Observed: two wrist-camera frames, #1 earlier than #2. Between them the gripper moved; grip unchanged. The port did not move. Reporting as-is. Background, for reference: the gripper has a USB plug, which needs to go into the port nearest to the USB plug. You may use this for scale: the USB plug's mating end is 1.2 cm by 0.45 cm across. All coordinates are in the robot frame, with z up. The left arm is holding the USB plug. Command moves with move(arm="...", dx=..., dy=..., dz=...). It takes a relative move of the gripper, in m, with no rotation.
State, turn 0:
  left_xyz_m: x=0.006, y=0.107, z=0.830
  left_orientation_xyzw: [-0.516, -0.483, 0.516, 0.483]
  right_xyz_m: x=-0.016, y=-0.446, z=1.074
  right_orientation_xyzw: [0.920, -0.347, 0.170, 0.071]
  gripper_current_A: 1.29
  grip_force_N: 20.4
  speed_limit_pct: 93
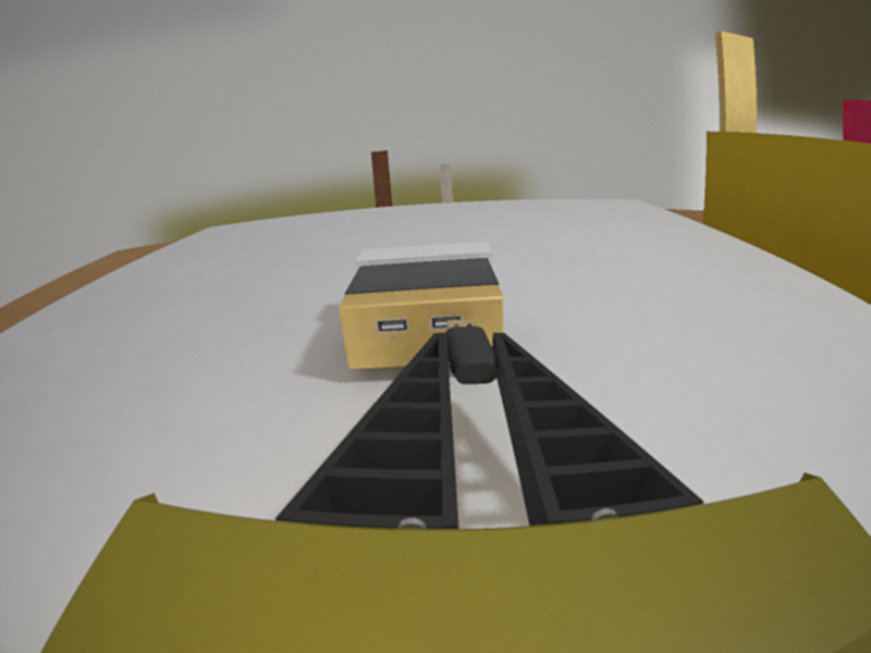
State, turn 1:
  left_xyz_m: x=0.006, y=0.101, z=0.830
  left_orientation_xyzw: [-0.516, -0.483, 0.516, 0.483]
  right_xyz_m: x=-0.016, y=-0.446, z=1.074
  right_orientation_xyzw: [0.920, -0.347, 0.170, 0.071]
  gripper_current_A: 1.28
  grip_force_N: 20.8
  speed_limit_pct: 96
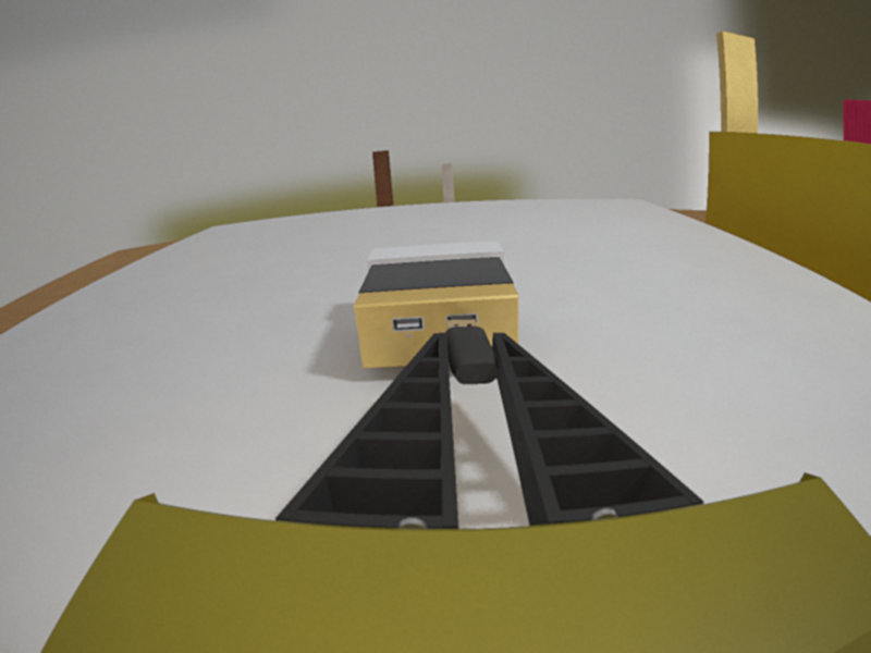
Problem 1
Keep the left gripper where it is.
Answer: move(arm="left", dx=0.000, dy=0.000, dz=0.000)
